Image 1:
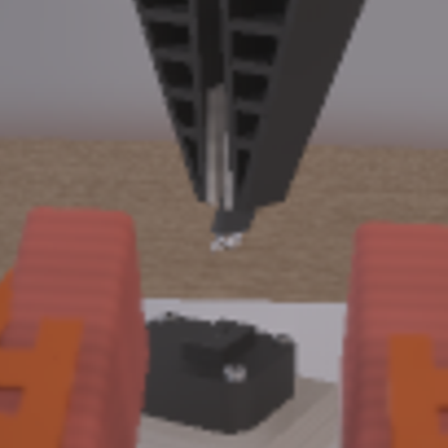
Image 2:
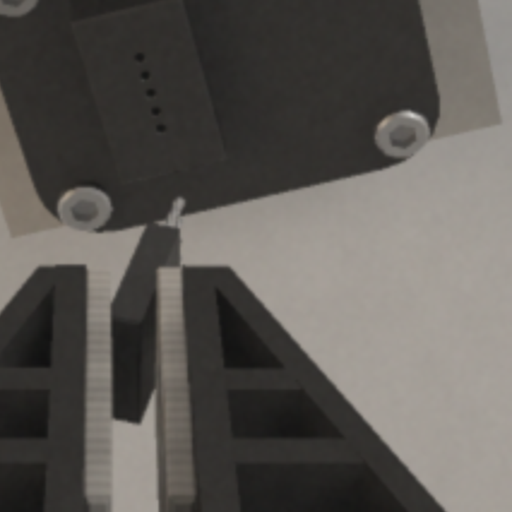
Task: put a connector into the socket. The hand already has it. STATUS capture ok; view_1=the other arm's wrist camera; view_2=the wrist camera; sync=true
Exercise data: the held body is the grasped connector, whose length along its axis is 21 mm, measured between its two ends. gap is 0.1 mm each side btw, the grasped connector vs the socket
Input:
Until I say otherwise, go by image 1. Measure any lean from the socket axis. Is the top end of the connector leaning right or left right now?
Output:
Right
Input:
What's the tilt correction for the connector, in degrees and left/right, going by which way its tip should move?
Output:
16° right
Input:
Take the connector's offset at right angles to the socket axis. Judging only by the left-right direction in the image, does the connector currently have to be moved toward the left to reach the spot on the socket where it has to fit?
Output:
Yes
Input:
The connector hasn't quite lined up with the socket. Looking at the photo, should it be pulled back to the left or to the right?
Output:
It should be pulled back to the left.
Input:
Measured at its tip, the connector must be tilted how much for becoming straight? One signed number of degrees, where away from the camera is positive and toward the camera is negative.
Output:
-10°
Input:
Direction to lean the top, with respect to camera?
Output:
Away from the camera.
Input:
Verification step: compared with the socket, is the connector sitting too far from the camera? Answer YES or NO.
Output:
YES
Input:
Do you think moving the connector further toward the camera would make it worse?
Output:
No
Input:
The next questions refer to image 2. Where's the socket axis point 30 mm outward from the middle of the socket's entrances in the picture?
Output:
(163, 243)
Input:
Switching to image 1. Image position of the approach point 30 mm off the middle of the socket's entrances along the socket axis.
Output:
(222, 236)
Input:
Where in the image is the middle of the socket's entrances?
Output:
(221, 332)
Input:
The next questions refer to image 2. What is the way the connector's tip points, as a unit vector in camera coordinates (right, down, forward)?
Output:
[0.28, -0.51, 0.82]
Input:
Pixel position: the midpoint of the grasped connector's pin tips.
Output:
(178, 239)
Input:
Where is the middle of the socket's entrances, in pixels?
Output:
(150, 94)
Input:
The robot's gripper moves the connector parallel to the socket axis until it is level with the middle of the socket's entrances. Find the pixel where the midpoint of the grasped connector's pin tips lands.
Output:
(167, 115)
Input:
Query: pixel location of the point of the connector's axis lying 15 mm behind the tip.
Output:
(140, 330)
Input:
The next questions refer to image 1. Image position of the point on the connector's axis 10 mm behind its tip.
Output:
(233, 219)
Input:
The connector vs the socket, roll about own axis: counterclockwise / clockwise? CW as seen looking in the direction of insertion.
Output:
clockwise
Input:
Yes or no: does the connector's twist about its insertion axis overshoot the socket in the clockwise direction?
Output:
Yes
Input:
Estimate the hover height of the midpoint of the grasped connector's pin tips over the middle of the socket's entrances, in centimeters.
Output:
2.50
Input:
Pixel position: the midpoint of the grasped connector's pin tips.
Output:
(224, 249)
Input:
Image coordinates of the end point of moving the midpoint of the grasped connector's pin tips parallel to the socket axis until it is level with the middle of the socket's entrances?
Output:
(223, 328)
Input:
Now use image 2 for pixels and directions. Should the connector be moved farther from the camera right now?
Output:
No
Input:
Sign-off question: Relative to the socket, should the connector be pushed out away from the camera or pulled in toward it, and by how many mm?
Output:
In toward the camera, 3.2 mm
